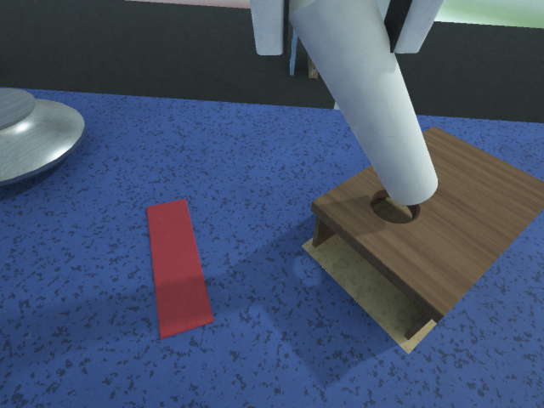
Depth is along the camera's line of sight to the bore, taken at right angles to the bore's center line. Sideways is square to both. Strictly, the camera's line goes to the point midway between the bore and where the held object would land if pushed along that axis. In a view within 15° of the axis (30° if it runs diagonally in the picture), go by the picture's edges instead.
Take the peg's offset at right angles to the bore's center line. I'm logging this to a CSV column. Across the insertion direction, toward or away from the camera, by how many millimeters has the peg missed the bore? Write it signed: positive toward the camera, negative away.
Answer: -3
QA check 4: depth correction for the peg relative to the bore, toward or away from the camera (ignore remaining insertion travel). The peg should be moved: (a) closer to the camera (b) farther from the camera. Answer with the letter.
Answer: a
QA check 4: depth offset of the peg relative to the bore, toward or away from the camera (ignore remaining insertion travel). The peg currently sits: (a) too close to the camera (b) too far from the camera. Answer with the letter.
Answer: b
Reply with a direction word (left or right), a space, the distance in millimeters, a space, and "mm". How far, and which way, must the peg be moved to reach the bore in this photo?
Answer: left 4 mm
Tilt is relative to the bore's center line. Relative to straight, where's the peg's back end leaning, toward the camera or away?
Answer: It's leaning toward the camera.
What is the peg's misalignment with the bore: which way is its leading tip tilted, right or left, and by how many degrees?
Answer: Right, 26 degrees
